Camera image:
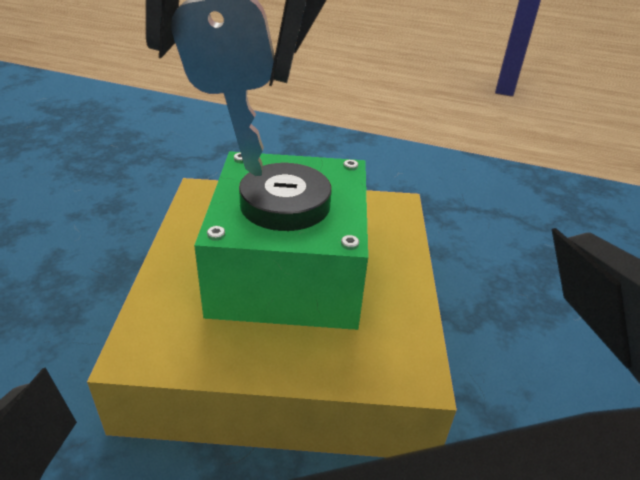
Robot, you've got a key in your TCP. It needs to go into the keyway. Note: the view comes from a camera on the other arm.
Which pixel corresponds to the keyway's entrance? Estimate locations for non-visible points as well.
[285, 185]
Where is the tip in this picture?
[259, 173]
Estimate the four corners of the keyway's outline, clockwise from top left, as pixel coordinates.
[274, 182], [297, 184], [296, 188], [273, 187]
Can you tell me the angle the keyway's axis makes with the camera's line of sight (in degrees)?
57
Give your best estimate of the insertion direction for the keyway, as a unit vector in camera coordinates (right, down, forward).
[-0.04, 0.78, 0.62]
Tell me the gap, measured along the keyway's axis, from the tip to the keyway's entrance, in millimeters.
4.9
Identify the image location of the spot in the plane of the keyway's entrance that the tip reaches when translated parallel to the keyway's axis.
[259, 187]
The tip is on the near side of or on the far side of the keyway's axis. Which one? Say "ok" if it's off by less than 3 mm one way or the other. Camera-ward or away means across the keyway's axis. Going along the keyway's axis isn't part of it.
ok
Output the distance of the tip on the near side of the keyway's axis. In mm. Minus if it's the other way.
1.0
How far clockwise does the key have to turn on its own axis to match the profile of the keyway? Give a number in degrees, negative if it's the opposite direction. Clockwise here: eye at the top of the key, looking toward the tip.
0
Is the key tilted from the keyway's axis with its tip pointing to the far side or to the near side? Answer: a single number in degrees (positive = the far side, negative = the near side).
1
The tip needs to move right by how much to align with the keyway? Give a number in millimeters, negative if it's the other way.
8.3
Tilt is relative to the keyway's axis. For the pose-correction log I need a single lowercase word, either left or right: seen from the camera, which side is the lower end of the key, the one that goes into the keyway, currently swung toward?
right
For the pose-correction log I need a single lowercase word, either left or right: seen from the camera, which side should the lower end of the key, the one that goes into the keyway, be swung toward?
left
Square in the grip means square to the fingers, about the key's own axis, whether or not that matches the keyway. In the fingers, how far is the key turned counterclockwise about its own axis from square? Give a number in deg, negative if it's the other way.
1
